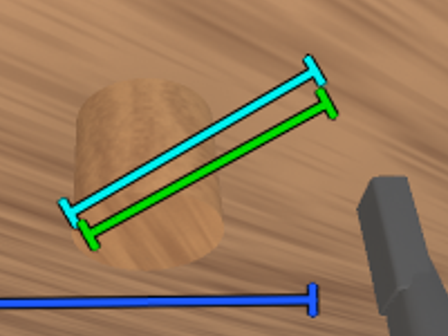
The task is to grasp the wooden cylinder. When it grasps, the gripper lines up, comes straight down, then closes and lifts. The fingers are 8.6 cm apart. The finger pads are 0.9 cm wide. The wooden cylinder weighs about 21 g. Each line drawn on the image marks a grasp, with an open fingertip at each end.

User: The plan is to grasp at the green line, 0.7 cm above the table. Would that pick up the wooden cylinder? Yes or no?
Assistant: No
